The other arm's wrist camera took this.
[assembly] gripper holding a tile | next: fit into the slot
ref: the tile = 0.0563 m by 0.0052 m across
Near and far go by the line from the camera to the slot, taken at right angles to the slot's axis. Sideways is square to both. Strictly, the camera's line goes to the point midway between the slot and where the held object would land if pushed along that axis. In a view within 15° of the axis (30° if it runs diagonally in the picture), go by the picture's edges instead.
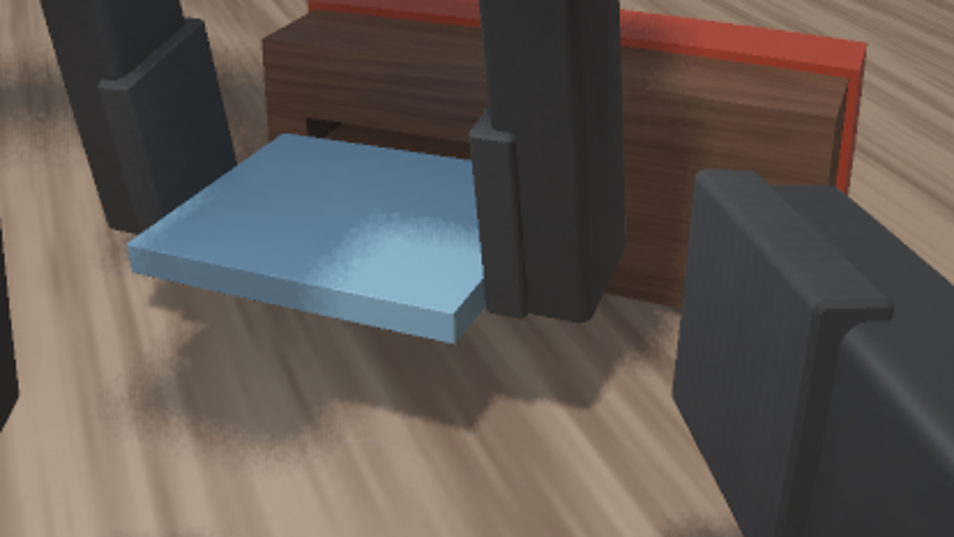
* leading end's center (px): (419, 165)
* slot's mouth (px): (442, 155)
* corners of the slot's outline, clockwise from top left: (306, 117), (591, 162), (590, 197), (308, 149)
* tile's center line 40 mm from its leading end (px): (311, 263)
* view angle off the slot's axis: 33.0°
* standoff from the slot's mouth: 8.4 mm
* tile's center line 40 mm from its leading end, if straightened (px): (311, 263)
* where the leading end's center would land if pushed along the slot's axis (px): (438, 148)

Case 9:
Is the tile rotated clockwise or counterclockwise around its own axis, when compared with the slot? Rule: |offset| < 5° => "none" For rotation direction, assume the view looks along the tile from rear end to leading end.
none
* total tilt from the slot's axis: 0.0°
